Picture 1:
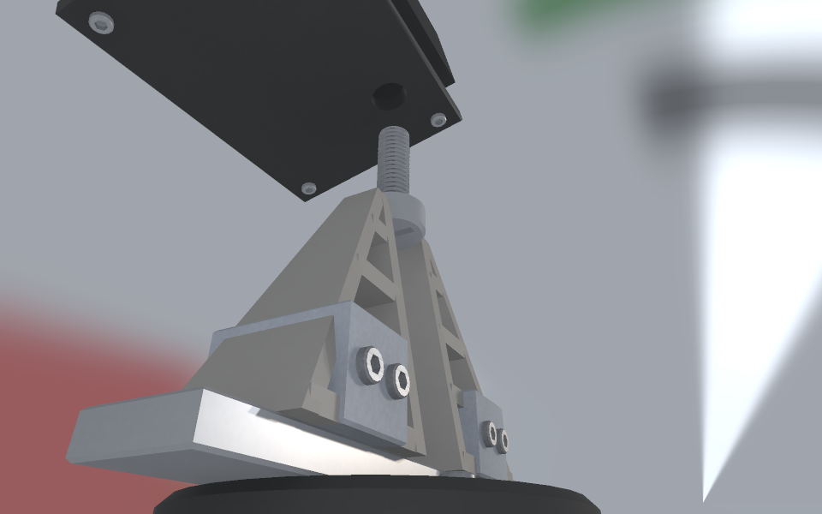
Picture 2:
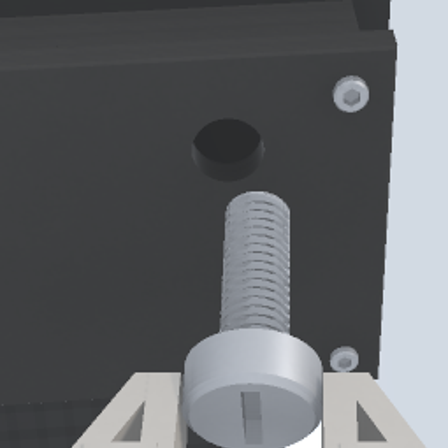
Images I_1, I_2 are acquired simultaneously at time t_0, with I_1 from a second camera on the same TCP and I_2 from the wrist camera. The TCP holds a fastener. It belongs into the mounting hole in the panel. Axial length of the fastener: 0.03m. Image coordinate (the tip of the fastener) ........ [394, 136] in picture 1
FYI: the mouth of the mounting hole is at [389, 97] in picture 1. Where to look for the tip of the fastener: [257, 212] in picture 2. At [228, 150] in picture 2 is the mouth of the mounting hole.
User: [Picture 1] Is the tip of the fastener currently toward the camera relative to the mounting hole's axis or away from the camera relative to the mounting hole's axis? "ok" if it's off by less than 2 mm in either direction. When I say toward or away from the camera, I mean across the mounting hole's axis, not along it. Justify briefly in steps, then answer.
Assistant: Picture 1: tip at [394, 136], mounting hole at [389, 97]
Picture 2: tip at [257, 212], mounting hole at [228, 150]
Let g be the gap along the axis, d the offset away from picture 1's camera, and s the offset to the right in picture 1
s ≈ -1.4 mm
In picture 1 it looks 9.4 mm out along the axis: 0.69 g + 0.73 d + 0.01 s = 9.4
In picture 2 it looks 3.0 mm across the axis (right is positive): 0.95 d + 0.31 s = 3.0
Solving: g = 9.8 mm, d = 3.6 mm
Answer: Away

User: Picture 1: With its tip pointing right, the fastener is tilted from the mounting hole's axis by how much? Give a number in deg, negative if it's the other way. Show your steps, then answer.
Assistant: Tip at [394, 136]
20 mm back along its center line: [392, 200]
If it were straight, that would be at [411, 198]
The difference has a component of 18.2 px left
At about 4.28 px/mm, that's 18.2 / 4.28 = 4.3 mm
Its rear end leans asin(4.3 / 20) = 12° that way, so its tip points right
Answer: 12

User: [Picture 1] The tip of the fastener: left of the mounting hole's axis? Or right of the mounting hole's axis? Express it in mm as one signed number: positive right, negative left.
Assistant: -1.4
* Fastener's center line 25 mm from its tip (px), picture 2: [253, 383]
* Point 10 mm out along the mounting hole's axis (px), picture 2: [231, 197]
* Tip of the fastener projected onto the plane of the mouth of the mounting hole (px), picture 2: [252, 166]
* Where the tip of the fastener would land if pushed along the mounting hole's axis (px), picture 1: [386, 108]

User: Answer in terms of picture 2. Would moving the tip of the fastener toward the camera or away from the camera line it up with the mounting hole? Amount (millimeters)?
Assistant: Toward, 2.5 mm

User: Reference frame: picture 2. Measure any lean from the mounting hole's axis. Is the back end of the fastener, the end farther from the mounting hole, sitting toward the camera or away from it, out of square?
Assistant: Away from it

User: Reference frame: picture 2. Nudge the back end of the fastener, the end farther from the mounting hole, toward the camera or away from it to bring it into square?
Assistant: Toward the camera
